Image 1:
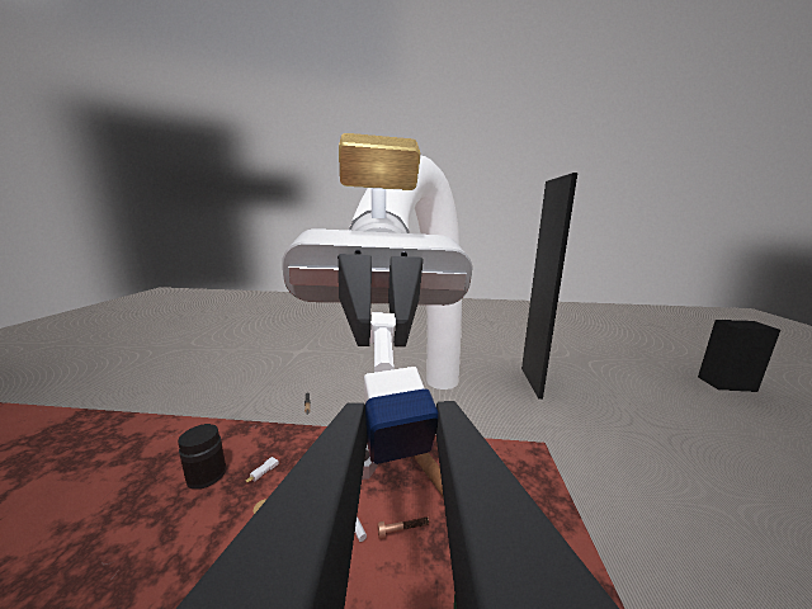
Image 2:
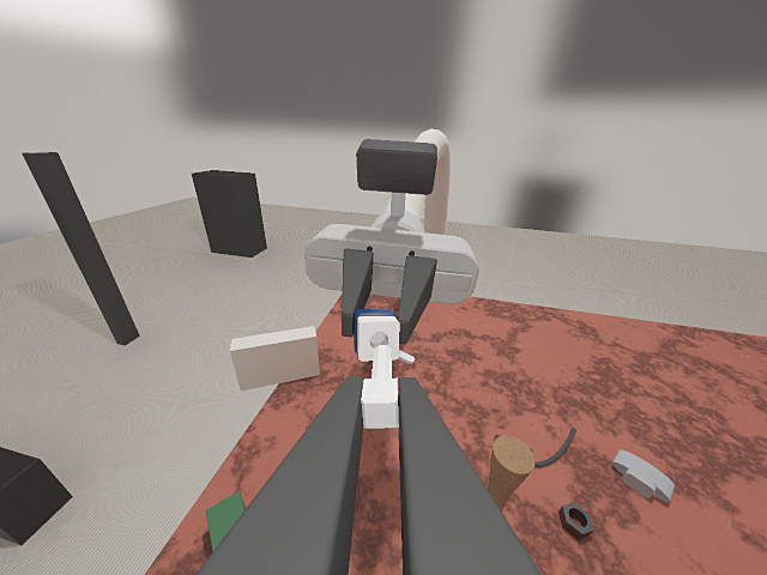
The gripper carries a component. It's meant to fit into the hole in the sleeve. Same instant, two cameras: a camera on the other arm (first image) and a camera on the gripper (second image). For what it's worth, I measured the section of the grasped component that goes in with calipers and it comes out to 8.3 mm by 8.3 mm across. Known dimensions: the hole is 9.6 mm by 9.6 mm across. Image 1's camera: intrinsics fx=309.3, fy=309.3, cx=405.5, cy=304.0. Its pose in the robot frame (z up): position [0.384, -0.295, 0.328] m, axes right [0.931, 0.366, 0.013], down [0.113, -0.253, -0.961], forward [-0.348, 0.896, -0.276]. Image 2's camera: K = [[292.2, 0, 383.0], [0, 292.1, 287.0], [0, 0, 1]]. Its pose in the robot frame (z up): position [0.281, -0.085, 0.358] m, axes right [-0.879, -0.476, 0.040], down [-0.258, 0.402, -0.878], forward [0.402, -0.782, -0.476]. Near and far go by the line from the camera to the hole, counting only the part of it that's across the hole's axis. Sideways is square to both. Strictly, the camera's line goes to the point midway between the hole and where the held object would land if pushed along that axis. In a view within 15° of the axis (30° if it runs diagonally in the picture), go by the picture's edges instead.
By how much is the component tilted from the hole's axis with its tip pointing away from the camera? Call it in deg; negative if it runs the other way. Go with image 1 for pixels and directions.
-11

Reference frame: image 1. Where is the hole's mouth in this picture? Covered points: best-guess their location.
[390, 387]

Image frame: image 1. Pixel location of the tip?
[384, 370]

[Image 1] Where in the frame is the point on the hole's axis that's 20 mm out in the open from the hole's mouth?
[380, 353]

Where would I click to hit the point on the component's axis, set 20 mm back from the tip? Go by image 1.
[383, 344]

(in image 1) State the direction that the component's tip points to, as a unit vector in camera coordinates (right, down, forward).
[0.09, 0.45, -0.89]

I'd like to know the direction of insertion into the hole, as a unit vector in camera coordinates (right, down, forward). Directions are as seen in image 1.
[0.26, 0.57, -0.78]

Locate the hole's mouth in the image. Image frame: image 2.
[379, 341]

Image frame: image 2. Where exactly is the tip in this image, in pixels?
[383, 352]

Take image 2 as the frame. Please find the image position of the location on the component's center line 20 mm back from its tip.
[382, 377]

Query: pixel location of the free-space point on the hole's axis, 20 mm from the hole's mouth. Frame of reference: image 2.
[385, 356]

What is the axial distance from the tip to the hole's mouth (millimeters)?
11.4

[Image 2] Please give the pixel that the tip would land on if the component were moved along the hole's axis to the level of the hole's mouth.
[379, 344]

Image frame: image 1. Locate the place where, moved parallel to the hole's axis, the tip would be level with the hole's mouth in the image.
[389, 390]
